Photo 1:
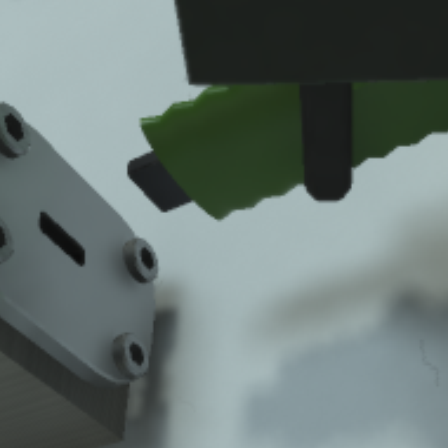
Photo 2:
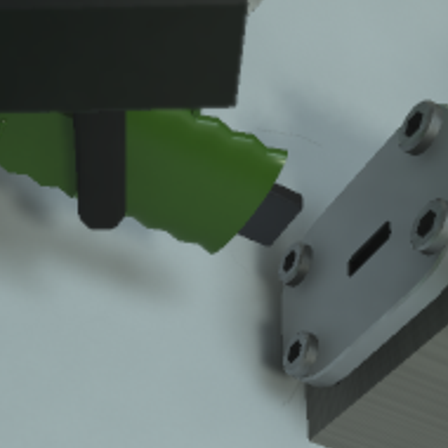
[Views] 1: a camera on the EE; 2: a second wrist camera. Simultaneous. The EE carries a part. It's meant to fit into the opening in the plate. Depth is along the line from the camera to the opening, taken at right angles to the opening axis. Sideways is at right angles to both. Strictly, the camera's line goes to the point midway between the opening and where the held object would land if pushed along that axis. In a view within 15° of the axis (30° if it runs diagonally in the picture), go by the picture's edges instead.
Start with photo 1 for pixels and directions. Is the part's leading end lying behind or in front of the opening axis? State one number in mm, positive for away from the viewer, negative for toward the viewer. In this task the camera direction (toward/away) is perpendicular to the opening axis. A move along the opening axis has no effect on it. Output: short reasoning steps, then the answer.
Photo 1: leading end at (145, 188), opening at (62, 239)
Photo 2: leading end at (285, 221), opening at (368, 249)
Let g be the gap along the axis, d the offset away from photo 1's camera, and s the offset downward in photo 1
s ≈ -1.9 mm
In photo 1 it looks 12.5 mm out along the axis: 0.82 g + 0.57 d = 12.5
In photo 2 it looks 1.1 mm across the axis (down is positive): 0.97 d + 0.23 s = 1.1
Solving: g = 14.1 mm, d = 1.6 mm
Answer: +1.6
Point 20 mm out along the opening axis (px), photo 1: (183, 190)
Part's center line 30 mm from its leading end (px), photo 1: (352, 99)
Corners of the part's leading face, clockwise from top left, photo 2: (303, 193), (304, 207), (268, 249), (267, 235)
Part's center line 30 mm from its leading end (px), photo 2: (73, 129)
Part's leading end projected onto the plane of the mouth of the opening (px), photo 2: (372, 260)
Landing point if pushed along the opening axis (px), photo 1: (62, 223)
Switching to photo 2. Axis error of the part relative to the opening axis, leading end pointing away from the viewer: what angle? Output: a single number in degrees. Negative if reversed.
0
